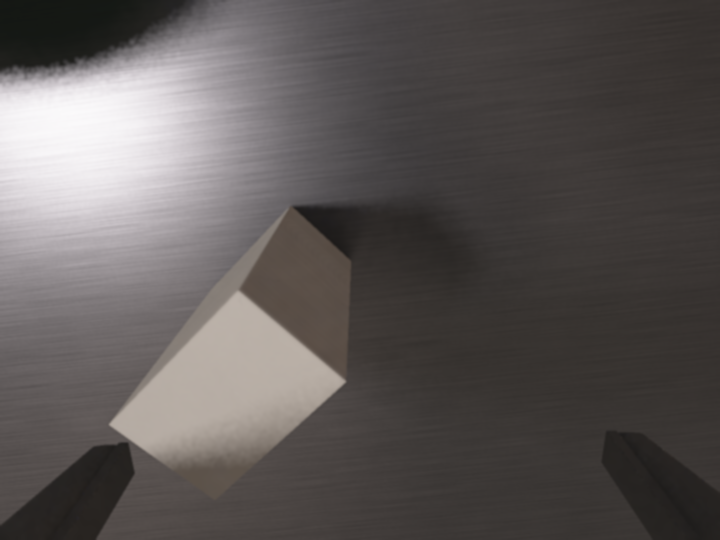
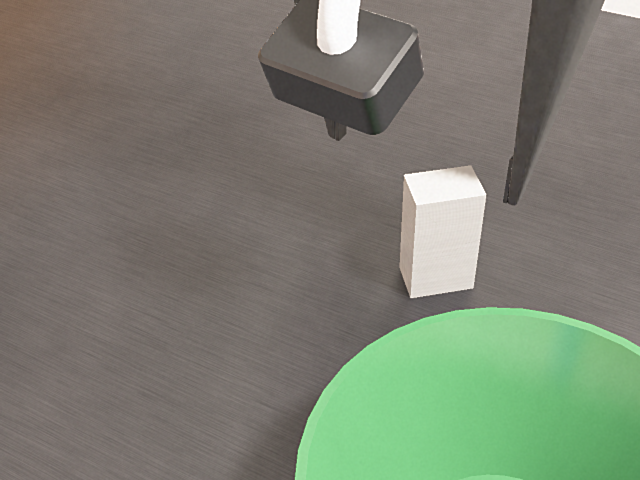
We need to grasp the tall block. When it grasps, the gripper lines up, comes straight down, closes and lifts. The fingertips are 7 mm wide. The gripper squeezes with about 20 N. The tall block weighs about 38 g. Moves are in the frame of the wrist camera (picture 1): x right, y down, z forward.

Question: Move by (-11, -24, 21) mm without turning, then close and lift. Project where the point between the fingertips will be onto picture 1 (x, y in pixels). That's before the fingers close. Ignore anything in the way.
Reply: (318, 314)

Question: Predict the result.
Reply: It's held firmly, and lifts cleanly.

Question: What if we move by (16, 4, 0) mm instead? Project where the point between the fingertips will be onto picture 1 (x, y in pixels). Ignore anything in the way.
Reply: (451, 474)

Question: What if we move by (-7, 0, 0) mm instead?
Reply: (332, 452)
